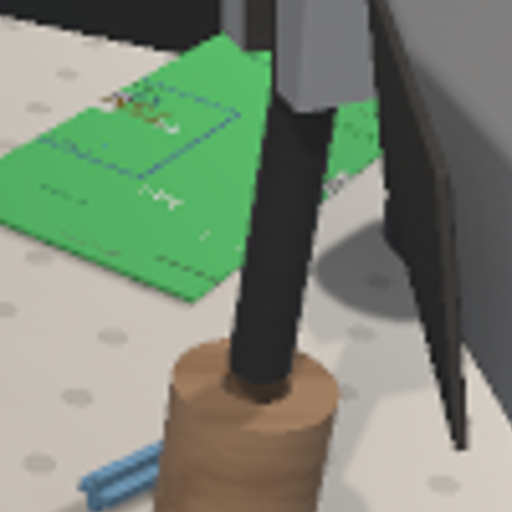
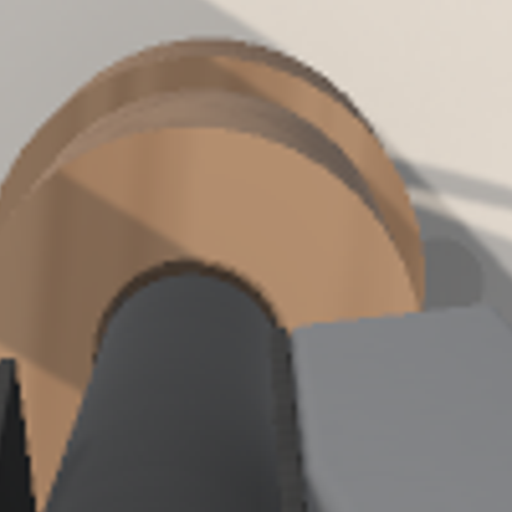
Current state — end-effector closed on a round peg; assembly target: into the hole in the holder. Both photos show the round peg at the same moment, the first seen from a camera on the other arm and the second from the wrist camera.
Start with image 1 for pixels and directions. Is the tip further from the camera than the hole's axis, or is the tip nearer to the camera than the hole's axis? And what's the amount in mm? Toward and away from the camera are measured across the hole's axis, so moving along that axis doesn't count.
0.1 mm further
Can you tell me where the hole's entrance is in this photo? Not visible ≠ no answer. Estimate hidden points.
(256, 383)
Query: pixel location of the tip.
(258, 371)
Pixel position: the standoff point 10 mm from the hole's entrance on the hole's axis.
(266, 322)
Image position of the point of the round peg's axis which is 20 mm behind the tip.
(279, 246)
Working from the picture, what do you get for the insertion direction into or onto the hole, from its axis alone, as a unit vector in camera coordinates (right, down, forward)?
[-0.13, 0.92, 0.36]
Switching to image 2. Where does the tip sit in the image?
(190, 361)
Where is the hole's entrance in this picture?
(192, 357)
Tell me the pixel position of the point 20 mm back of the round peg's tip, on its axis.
(182, 422)
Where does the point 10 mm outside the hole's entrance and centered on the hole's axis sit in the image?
(188, 385)
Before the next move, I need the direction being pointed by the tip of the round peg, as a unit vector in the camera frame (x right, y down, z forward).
[0.01, -0.13, 0.99]
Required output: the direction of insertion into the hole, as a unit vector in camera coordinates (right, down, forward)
[0.01, -0.13, 0.99]
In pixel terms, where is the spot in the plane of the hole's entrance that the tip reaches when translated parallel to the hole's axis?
(191, 356)
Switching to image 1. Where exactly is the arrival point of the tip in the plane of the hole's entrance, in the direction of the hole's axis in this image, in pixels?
(256, 383)
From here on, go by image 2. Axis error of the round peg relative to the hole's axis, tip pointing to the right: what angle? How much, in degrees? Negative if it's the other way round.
0
